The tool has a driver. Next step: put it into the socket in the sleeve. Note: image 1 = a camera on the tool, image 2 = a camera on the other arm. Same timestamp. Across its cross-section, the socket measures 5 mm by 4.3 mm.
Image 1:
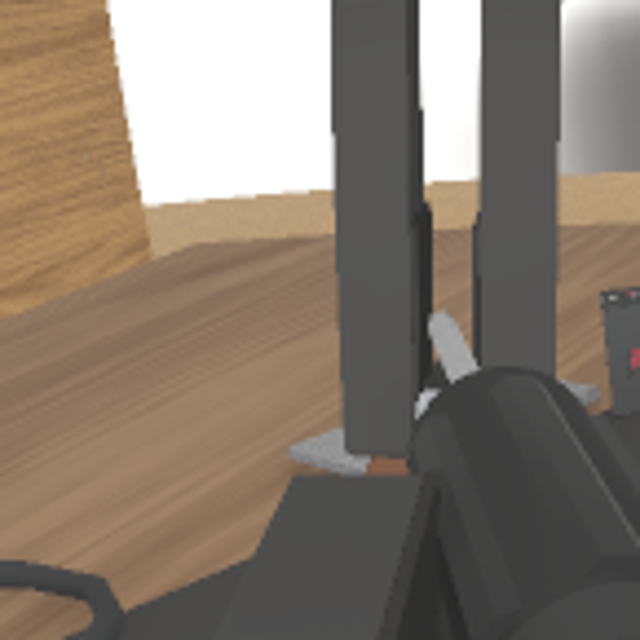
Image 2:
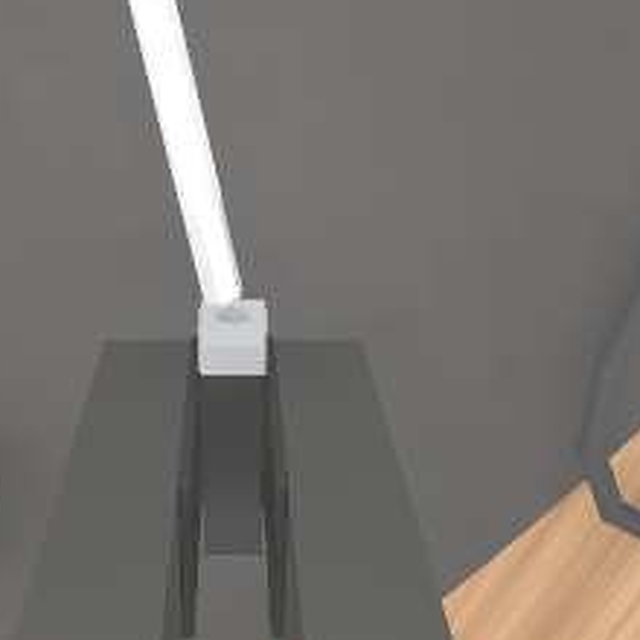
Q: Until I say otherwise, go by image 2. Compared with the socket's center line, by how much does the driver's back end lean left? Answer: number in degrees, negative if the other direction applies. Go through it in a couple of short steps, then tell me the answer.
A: Tip at [224, 298]
20 mm back along its center line: [178, 110]
If it were straight, that would be at [223, 108]
The difference has a component of 45.3 px left
At about 10.56 px/mm, that's 45.3 / 10.56 = 4.3 mm
Its back end leans asin(4.3 / 20) = 12° that way, so its tip points right
=> 12

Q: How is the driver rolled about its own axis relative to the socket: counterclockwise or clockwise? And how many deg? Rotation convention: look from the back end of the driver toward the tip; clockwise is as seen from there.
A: Unclear from this view: somewhere between 24° clockwise and 9° counterclockwise. I'd look again from closer, or from another side.

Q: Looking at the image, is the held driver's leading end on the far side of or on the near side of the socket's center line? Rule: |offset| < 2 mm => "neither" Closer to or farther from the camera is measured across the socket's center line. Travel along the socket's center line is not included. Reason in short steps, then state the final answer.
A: Image 2: tip at [224, 298], socket at [232, 315]
Image 1: tip at [440, 323], socket at [443, 427]
Let g be the gap along the axis, d the offset away from image 2's camera, and s the offset to the right in image 2
s ≈ -0.9 mm
In image 2 it looks 1.7 mm out along the axis: 0.89 g + 0.46 d = 1.7
In image 1 it looks -14.2 mm out along the axis: 0.27 g + 0.9 d + 0.35 s = -14.2
Solving: g = 11.7 mm, d = -18.9 mm
=> Near side
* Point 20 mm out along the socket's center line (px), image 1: [430, 462]
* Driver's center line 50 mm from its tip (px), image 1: [492, 434]
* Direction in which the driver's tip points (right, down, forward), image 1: [-0.20, -0.41, 0.89]
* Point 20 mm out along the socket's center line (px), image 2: [232, 164]
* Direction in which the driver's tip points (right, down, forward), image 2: [0.22, 0.88, 0.43]
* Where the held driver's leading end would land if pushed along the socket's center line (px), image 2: [224, 396]
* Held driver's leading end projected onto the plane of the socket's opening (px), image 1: [448, 310]

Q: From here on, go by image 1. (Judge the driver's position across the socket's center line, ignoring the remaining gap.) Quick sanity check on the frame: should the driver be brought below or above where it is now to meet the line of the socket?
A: Below

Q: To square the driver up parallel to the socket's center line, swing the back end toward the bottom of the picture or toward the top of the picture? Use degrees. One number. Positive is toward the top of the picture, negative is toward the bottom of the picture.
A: 5
